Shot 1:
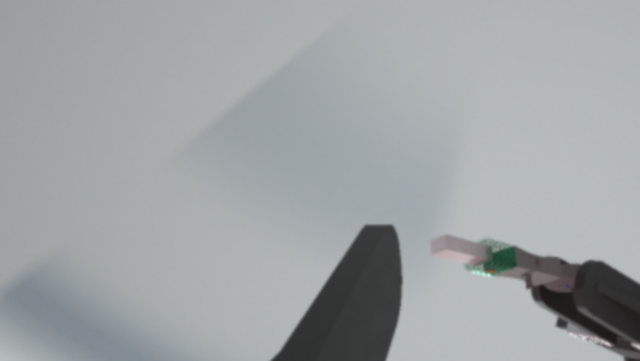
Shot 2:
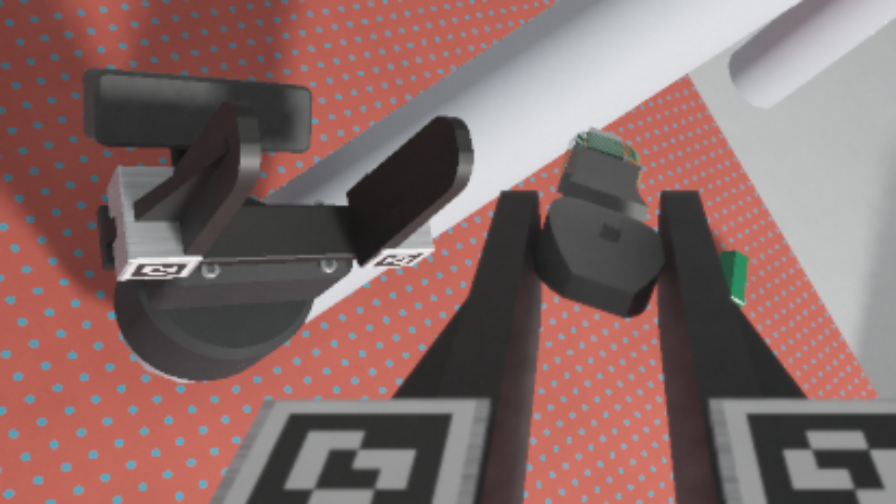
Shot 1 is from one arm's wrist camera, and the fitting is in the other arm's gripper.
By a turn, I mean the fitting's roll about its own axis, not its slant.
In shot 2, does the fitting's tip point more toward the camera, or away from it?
Away

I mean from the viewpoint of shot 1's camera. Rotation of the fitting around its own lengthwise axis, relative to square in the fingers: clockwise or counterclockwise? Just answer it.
Counterclockwise

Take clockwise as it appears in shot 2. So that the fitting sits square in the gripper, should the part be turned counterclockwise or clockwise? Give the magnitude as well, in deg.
Counterclockwise, 19°

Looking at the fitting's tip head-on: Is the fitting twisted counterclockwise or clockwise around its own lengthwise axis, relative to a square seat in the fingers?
Counterclockwise
